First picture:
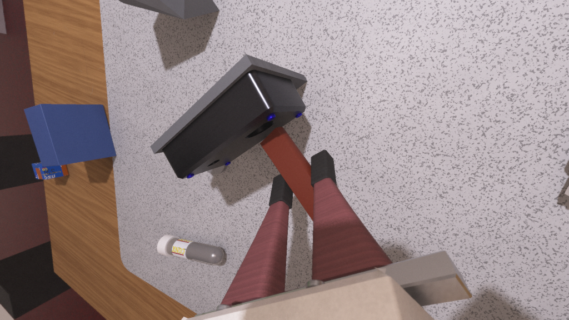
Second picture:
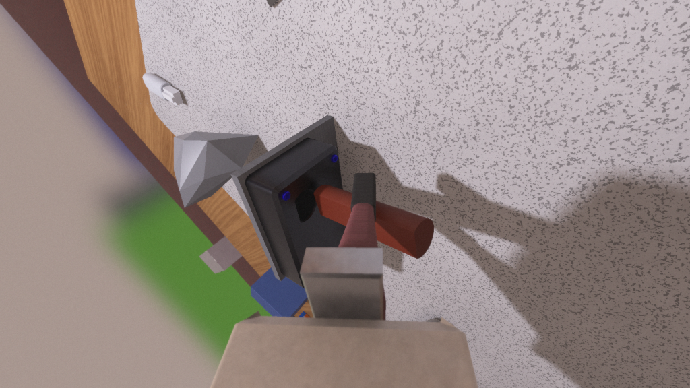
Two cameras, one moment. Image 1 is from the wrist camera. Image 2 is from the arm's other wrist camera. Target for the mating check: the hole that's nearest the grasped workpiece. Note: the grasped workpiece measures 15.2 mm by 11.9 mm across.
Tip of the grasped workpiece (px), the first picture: [271, 136]
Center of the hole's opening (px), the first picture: [260, 129]
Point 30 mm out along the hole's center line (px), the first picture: [289, 181]
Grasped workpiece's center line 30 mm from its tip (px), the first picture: [304, 181]
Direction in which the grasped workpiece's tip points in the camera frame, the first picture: [-0.56, -0.80, 0.21]
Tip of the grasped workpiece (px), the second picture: [323, 199]
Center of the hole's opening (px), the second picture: [305, 206]
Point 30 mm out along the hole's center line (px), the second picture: [356, 229]
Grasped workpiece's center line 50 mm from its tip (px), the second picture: [410, 234]
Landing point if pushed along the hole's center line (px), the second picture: [316, 196]
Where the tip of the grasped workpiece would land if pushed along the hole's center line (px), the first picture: [267, 128]
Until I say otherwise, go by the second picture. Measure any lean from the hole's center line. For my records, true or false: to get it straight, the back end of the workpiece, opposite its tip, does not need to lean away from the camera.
False
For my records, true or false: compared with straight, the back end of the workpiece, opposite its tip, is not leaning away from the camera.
True
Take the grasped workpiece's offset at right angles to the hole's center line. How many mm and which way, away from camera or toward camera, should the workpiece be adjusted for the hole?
5 mm toward the camera.
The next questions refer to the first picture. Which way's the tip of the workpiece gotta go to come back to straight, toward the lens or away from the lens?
Toward
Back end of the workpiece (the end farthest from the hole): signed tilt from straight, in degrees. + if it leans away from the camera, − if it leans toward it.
-11°
